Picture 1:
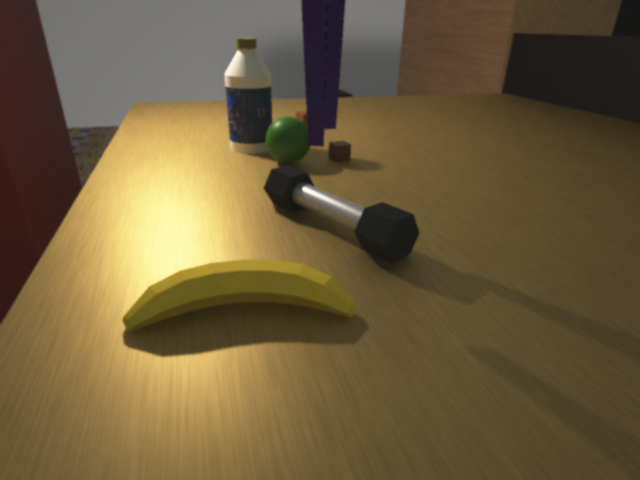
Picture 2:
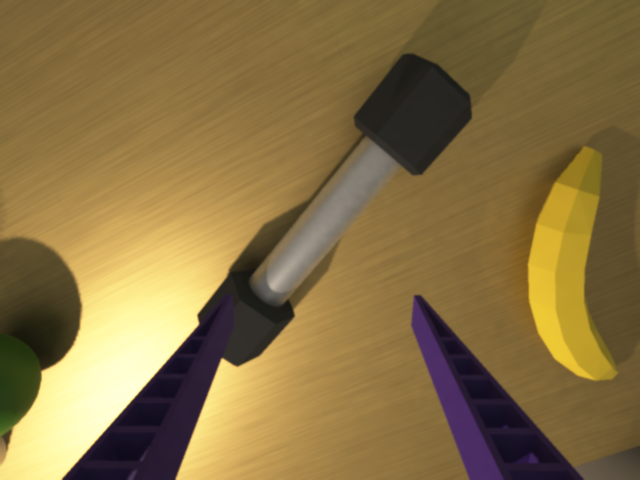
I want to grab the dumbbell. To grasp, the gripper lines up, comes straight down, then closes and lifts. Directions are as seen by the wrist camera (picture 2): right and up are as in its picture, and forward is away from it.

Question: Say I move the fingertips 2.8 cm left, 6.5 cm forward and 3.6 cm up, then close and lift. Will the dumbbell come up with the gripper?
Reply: No.

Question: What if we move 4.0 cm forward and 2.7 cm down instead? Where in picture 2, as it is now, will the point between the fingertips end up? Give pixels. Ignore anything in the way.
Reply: [322, 351]

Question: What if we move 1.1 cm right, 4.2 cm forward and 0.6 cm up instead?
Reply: [344, 282]

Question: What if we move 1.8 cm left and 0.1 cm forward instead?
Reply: [273, 309]

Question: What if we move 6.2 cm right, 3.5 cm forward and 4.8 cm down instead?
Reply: [455, 400]

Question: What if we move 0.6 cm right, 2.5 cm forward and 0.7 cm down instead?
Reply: [336, 315]

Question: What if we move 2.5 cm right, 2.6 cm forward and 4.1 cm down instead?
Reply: [378, 391]

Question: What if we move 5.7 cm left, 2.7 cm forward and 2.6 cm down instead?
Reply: [195, 357]

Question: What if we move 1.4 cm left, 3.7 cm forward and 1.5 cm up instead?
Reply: [291, 263]
